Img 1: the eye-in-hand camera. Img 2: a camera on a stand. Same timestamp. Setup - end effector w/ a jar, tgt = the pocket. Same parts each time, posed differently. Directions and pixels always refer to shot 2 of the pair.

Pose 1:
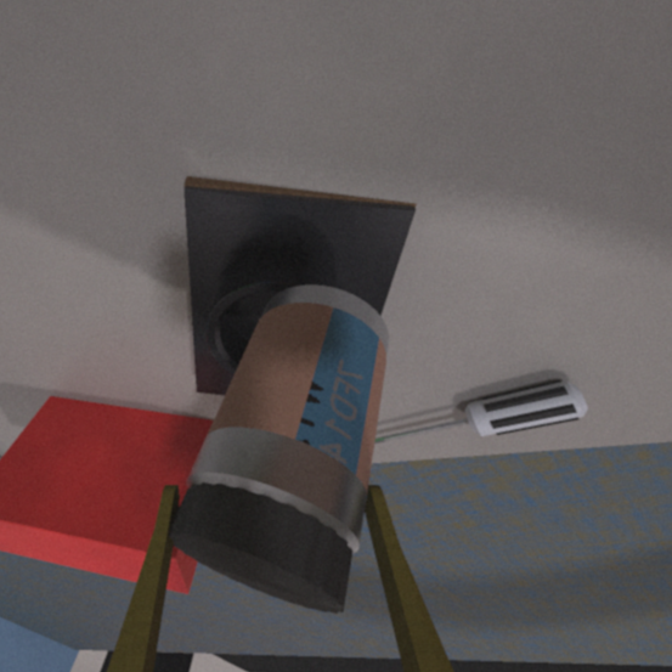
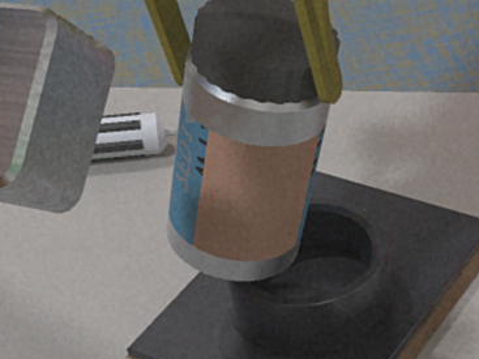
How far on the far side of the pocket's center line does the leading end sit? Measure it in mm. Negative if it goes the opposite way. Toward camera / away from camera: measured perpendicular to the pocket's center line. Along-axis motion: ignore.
-4.1
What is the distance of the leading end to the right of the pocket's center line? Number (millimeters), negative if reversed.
-26.4
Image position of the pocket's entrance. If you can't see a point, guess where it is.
(305,248)
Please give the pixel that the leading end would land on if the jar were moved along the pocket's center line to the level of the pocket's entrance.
(237,266)

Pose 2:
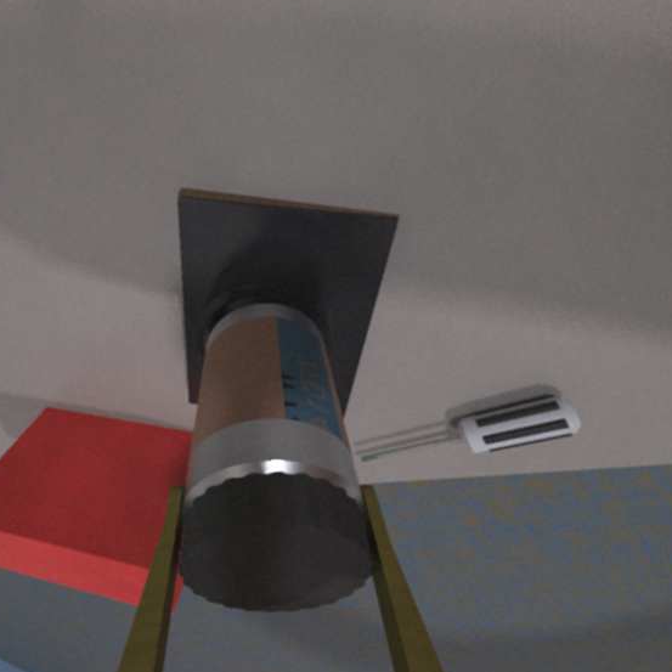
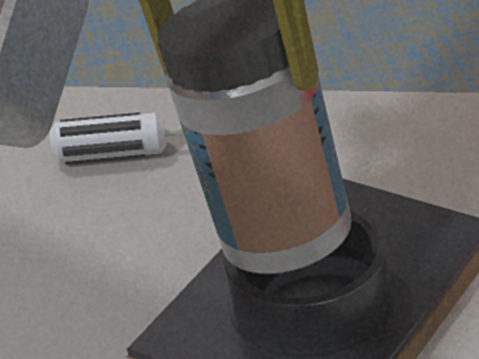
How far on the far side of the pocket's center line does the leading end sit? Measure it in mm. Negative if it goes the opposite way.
-4.7
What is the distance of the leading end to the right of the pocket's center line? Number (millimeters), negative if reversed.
-5.9
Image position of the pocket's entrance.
(305,248)
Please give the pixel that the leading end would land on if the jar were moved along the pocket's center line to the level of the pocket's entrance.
(290,258)

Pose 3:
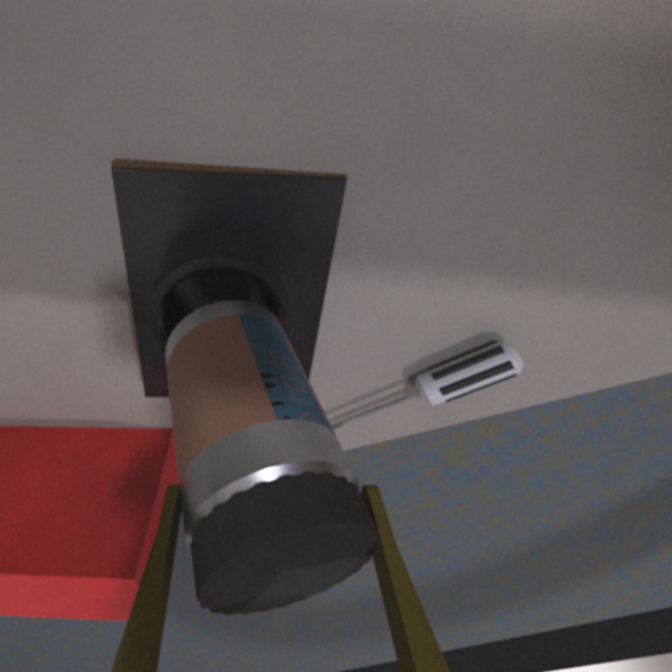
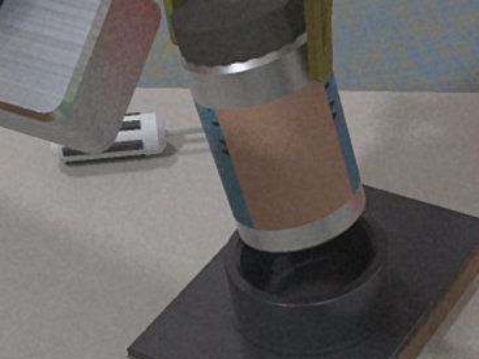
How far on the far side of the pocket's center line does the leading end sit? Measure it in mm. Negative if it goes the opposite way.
3.9
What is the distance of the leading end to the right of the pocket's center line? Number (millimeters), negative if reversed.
0.7
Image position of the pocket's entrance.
(305,248)
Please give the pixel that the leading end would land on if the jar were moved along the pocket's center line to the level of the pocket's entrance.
(306,241)
